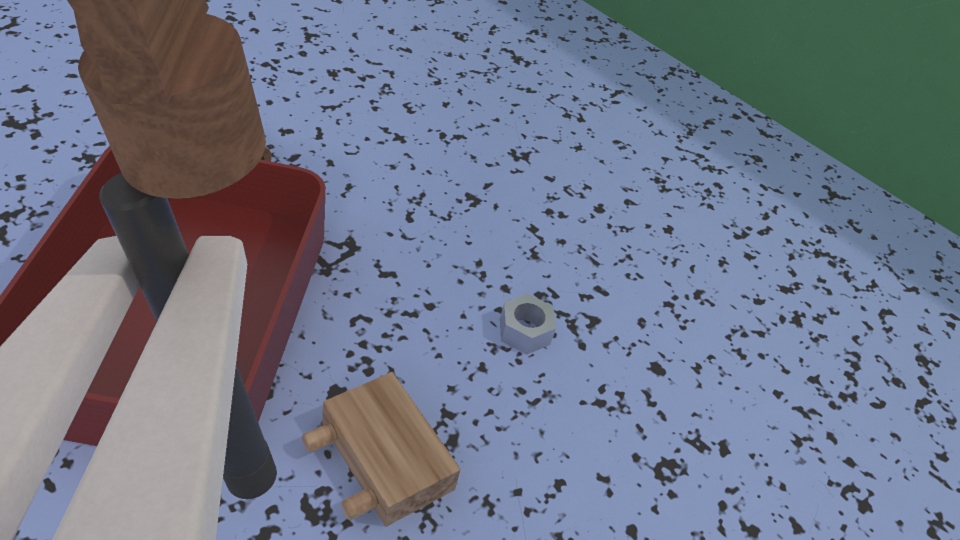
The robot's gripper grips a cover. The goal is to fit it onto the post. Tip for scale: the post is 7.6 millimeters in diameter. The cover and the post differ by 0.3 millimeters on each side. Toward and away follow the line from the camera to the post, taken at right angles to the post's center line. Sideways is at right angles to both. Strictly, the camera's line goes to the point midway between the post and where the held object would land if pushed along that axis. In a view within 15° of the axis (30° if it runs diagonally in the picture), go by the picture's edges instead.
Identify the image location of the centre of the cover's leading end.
(194, 152)
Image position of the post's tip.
(129, 186)
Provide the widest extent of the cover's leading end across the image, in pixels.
147 px
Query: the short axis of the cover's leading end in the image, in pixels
86 px
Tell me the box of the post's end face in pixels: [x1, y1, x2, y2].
[102, 170, 155, 204]
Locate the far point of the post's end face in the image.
(124, 171)
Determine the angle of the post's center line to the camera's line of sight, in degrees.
53 deg
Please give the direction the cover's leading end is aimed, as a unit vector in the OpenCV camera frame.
[0.01, 0.68, 0.74]
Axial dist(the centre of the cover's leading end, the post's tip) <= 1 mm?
yes
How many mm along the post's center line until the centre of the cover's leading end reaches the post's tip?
0.2 mm
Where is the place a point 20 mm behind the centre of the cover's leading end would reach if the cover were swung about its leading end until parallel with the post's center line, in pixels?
(148, 14)
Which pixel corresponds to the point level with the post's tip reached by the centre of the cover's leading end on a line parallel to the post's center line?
(194, 153)
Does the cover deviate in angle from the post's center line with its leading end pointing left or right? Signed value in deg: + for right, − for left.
0
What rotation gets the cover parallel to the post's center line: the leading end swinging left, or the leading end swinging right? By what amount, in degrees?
0 deg
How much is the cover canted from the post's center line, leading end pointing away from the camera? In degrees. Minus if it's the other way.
0
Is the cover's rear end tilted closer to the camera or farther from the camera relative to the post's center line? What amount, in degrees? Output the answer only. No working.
0 deg
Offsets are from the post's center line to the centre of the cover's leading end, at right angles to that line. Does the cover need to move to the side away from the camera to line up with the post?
No
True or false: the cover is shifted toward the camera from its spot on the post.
False
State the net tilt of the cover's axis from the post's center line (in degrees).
0 deg
